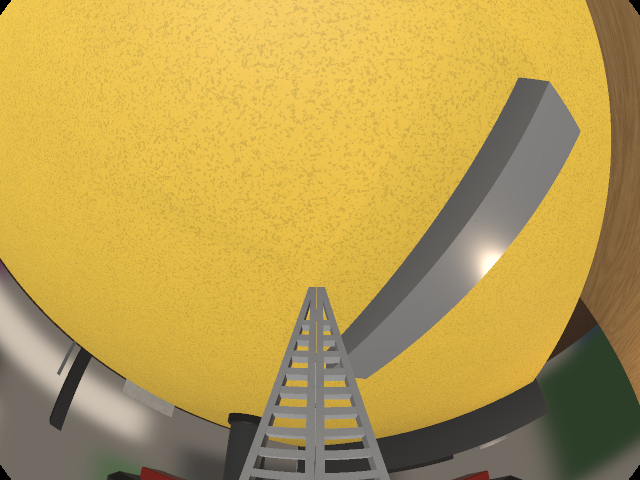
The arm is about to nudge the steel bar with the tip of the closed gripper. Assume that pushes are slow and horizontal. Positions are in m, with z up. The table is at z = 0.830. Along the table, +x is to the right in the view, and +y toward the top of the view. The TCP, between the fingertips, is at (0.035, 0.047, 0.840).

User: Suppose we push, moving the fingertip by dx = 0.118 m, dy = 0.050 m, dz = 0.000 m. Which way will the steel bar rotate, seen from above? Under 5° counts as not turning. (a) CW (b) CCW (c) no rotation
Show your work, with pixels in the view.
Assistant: The push goes from (316, 289) to (510, 221).
In the view, it goes mostly right.
The center of mass is at (439, 275).
The push's line passes above the center of mass.
Pushing right, above the center of mass, turns it clockwise.
Answer: a
